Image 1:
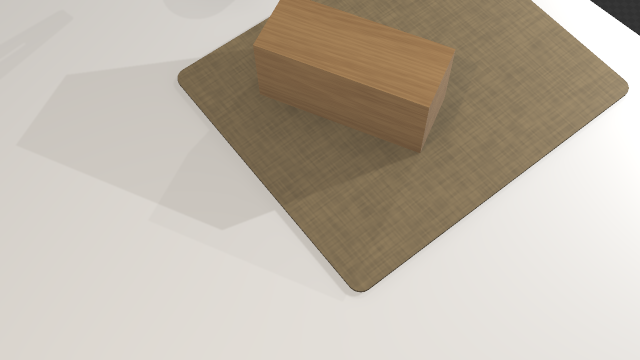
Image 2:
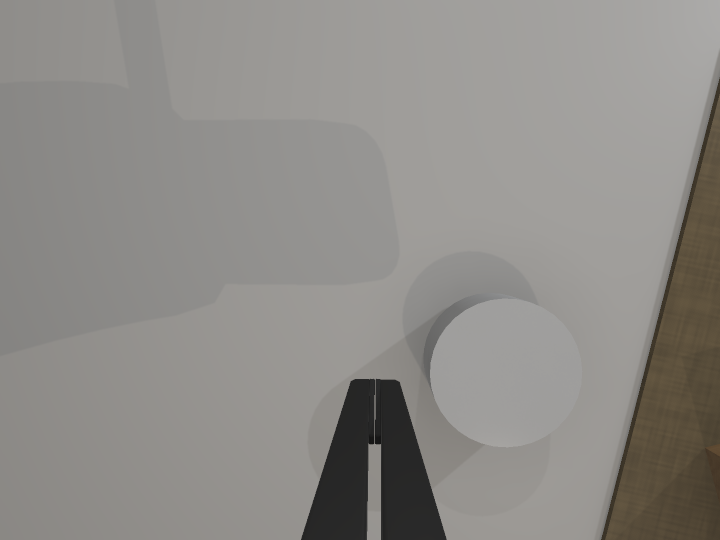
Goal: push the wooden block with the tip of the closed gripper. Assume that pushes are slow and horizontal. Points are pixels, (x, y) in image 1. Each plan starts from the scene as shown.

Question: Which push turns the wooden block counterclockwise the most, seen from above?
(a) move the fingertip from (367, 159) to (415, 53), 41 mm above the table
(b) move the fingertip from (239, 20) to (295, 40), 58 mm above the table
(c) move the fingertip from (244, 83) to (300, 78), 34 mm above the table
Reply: (a)

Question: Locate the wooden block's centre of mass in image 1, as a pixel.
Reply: (352, 72)

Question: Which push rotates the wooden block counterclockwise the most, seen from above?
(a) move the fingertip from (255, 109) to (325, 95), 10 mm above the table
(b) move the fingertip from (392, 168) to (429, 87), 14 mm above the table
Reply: (b)
